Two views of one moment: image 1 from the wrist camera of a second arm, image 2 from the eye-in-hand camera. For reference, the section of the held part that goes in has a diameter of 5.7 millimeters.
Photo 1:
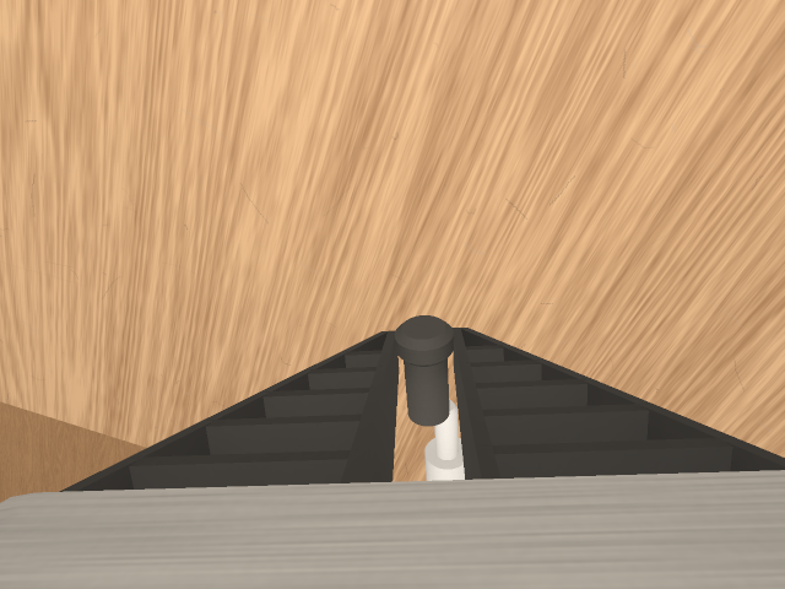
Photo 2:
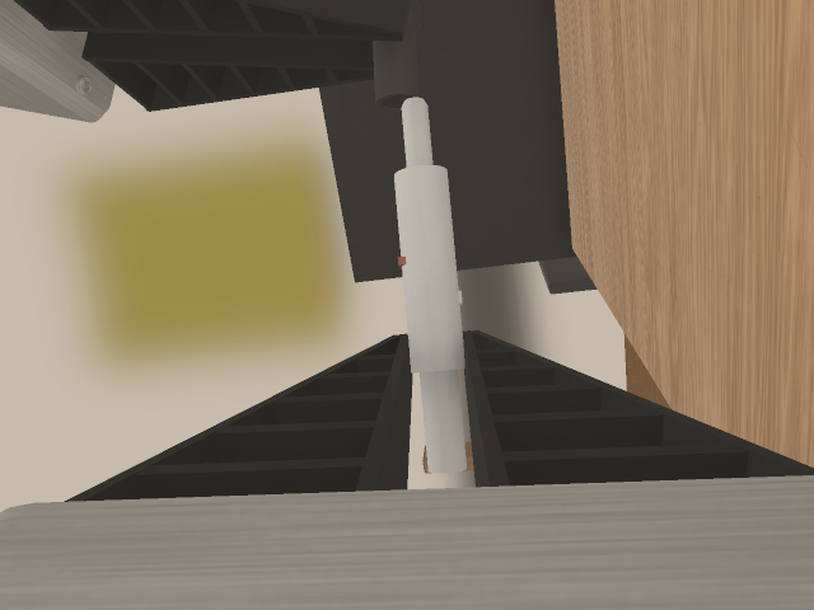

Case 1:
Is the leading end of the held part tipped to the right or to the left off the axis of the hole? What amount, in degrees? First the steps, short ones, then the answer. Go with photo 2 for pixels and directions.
Leading end at [414, 101]
50 mm back along its center line: [434, 330]
If it were straight, that would be at [425, 331]
The difference has a component of 9.2 px to the right
At about 4.75 px/mm, that's 9.2 / 4.75 = 1.9 mm
Its rear end leans asin(1.9 / 50) = 2° that way, so its leading end points to the left
So: Left, 2°
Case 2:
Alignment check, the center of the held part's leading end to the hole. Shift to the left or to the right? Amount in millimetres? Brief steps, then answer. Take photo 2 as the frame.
Leading end at [414, 101], hole at [397, 103]
Gap along the axis ≈ 1.6 mm
Pushed straight in, it lands at [413, 94]
Its miss has a component of 16.8 px to the right
Scale that way ≈ 4.52 px/mm
Offset = 16.8 / 4.52 = 3.7 mm
So: Left, 3.7 mm
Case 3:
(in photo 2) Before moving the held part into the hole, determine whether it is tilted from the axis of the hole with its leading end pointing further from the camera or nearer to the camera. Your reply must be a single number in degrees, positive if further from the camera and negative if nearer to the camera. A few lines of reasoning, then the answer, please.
If it were straight, the held part would be seen about 67° from end-on
It's seen about 67° from end-on
Its rear end leans 67 - 67 = 0°
So: 0
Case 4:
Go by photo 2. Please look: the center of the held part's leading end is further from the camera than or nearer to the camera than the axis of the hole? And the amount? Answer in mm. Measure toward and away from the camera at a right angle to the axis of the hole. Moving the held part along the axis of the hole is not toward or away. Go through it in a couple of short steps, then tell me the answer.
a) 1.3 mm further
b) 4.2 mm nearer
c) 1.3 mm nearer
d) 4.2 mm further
Photo 2: leading end at [414, 101], hole at [397, 103]
Photo 1: leading end at [445, 405], hole at [428, 411]
Let g be the gap along the axis, d the offset away from photo 2's camera, and s the offset to the right in photo 2
s ≈ 3.7 mm
In photo 2 it looks -0.2 mm out along the axis: 0.92 g + 0.39 d - 0.01 s = -0.2
In photo 1 it looks 4.1 mm across the axis (right is positive): -1.0 d - 0.03 s = 4.1
Solving: g = 1.6 mm, d = -4.2 mm
So: b
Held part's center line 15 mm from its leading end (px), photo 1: [447, 448]
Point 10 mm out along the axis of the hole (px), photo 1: [430, 443]
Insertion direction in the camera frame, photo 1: [-0.08, -0.86, -0.50]
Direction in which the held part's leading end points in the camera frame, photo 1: [-0.07, -0.84, -0.54]
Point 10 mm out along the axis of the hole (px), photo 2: [399, 146]
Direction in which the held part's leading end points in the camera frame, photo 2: [-0.09, -0.99, 0.08]
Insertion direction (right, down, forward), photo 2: [-0.05, -1.00, 0.08]
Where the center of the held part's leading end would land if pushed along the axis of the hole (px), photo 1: [445, 400]
